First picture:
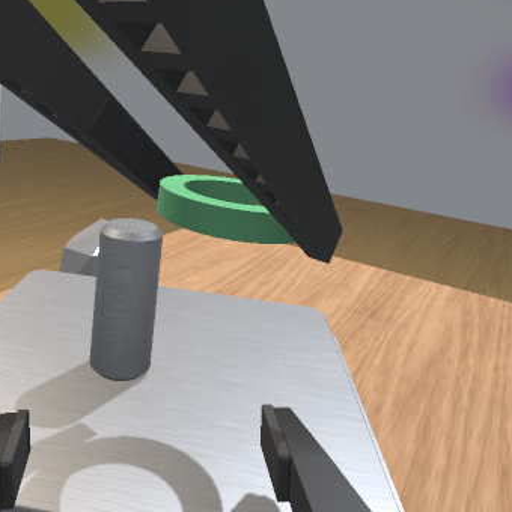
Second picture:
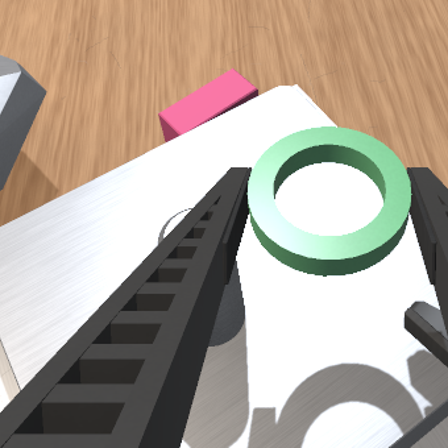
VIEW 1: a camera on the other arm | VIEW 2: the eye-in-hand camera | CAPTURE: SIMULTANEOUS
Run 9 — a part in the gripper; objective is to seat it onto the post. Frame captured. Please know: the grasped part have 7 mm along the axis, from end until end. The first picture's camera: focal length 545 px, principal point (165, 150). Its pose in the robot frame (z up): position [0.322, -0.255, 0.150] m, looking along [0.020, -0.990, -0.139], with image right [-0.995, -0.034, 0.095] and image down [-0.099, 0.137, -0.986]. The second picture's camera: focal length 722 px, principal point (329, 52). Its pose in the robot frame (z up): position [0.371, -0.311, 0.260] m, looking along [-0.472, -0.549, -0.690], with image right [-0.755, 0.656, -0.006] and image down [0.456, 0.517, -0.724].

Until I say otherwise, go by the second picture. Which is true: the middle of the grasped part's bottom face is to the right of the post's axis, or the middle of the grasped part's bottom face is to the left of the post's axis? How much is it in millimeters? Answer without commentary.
Right, 33.1 mm
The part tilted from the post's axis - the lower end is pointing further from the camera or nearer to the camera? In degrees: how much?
Nearer, 1°
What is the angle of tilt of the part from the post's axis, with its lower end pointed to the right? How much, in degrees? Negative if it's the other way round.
-2
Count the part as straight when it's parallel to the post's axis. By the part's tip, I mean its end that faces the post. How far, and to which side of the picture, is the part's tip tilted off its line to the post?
2° to the left
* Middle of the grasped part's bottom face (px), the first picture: (232, 219)
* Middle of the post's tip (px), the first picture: (132, 225)
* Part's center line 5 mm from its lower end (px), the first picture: (235, 199)
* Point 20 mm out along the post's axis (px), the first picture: (138, 157)
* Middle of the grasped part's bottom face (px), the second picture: (329, 205)
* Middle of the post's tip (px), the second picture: (193, 234)
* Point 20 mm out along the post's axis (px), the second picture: (181, 185)
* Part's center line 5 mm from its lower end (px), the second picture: (329, 192)
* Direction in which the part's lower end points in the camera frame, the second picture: [-0.02, 0.74, 0.67]
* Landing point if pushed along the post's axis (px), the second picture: (329, 229)
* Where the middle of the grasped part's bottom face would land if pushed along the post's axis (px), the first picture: (227, 258)
